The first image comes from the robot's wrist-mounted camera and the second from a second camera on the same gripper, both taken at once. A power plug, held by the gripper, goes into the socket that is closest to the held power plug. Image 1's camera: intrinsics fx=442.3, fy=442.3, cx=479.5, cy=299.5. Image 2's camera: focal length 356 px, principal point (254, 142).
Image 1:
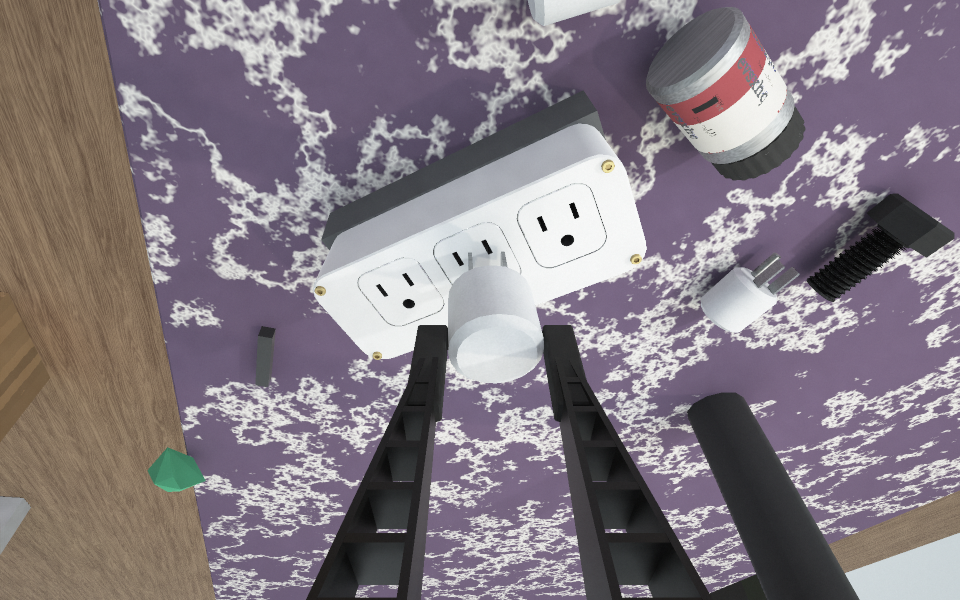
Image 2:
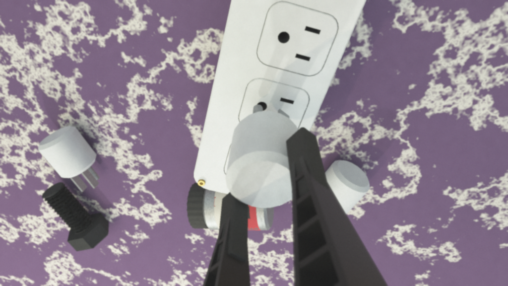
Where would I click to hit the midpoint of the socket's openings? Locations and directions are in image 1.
(478, 262)

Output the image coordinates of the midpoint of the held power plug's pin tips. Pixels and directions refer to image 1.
(486, 269)

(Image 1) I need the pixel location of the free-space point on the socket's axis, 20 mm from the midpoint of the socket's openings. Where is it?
(478, 292)

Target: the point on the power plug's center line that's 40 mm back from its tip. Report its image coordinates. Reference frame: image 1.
(494, 336)

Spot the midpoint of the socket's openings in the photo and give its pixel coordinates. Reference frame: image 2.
(273, 109)

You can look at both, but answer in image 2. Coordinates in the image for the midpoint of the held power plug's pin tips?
(267, 115)

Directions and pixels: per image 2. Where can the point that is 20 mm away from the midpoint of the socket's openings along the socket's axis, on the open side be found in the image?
(273, 131)

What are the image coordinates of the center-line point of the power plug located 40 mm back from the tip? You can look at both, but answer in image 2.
(264, 169)

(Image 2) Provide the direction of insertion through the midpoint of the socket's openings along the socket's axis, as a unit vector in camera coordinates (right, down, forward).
[0.04, -0.58, 0.81]

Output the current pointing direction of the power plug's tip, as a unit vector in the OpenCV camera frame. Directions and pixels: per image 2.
[0.05, -0.61, 0.79]

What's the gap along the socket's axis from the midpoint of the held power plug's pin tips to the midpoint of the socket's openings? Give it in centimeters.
0.30 cm

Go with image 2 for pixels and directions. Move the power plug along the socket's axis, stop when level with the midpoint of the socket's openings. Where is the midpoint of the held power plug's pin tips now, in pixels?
(267, 111)

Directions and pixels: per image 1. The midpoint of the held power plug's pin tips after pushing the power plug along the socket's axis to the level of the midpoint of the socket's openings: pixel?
(485, 265)

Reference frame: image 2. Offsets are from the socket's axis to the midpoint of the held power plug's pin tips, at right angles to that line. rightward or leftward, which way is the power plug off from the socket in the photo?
leftward

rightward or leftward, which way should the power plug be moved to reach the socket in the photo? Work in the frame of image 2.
rightward

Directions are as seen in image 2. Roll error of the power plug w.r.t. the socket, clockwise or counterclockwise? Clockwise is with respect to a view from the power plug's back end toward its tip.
clockwise

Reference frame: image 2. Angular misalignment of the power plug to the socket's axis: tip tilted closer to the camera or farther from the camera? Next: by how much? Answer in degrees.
closer, 2°

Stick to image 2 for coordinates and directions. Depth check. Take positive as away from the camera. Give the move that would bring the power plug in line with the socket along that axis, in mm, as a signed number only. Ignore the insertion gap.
-1.5

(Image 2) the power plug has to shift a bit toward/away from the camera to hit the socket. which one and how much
toward, 1.5 mm

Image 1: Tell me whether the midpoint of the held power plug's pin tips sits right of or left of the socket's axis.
right

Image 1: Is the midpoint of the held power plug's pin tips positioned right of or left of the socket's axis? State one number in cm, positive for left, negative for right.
-0.31
